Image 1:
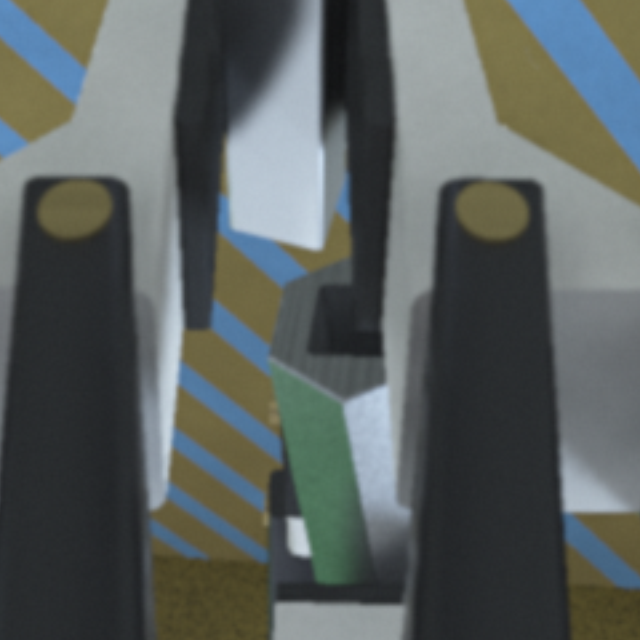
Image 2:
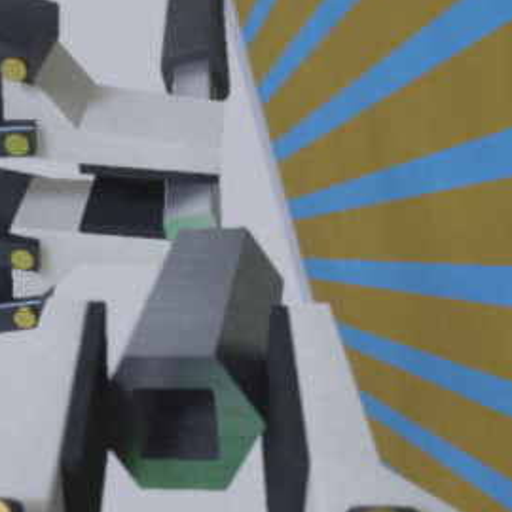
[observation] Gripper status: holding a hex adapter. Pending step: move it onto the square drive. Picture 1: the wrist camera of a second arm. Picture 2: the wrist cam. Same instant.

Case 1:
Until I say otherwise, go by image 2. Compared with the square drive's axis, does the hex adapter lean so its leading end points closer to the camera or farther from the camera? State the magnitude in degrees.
9° farther
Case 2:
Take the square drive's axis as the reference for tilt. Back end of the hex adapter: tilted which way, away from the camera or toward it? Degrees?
Toward the camera, 9°
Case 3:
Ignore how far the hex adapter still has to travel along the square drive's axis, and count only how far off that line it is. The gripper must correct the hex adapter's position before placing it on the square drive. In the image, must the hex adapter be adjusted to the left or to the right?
To the left
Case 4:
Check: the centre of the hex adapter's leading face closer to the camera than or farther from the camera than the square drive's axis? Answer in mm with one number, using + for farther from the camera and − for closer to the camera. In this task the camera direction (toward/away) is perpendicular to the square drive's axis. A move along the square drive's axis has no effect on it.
-7.1
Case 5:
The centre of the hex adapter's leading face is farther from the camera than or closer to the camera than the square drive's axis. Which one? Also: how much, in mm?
7.1 mm closer
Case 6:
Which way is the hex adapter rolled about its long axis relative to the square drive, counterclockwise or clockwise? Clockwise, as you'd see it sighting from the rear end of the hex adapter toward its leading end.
Clockwise
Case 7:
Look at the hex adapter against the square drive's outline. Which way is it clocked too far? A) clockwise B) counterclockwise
A
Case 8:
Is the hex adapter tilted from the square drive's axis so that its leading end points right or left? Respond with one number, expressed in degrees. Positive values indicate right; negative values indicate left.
8
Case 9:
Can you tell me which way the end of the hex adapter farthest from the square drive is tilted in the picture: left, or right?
Left
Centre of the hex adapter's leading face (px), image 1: (355, 319)
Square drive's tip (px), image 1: (288, 200)
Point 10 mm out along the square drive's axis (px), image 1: (289, 264)
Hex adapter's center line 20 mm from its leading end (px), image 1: (378, 444)
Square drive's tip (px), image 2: (193, 237)
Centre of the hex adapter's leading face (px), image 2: (217, 281)
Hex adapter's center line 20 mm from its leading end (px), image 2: (199, 342)
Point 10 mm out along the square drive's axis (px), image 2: (192, 267)
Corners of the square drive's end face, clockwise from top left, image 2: (162, 221), (212, 211), (223, 253), (174, 263)
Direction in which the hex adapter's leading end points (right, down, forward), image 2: [0.15, -0.33, 0.93]
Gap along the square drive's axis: 24.7 mm
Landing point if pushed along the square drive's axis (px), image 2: (215, 204)
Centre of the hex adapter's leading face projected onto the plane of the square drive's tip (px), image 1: (360, 170)
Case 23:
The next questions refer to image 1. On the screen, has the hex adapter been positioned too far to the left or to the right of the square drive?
It has been positioned too far to the right.
